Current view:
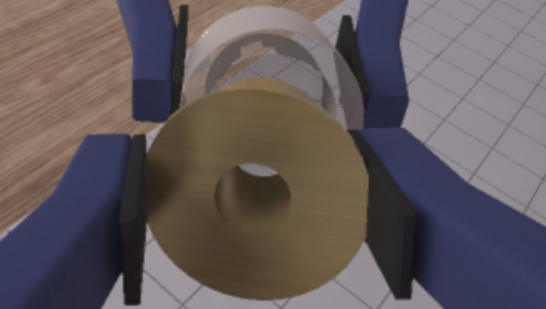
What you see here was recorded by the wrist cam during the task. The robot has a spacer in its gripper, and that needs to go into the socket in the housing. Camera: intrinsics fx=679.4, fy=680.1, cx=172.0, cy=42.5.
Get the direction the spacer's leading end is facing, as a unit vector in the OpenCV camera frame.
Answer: [0.20, -0.25, 0.95]
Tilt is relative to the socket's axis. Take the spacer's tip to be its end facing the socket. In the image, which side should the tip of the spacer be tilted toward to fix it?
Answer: Left
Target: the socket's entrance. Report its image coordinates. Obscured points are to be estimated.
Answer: [270, 118]
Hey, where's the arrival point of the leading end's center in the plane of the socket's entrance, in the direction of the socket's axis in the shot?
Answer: [256, 116]
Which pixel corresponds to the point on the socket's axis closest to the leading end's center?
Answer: [278, 148]
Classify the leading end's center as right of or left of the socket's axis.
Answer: Left
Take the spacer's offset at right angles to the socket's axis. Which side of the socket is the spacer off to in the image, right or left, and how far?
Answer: Left, 3.0 mm
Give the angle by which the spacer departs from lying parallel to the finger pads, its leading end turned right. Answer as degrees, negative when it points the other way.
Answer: 11.0
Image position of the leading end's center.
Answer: [261, 146]
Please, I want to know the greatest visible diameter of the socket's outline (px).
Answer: 133
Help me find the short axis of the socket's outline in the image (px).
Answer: 124
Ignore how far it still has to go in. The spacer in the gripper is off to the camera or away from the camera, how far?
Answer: To the camera, 1.1 mm.
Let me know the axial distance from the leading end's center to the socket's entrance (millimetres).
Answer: 16.3
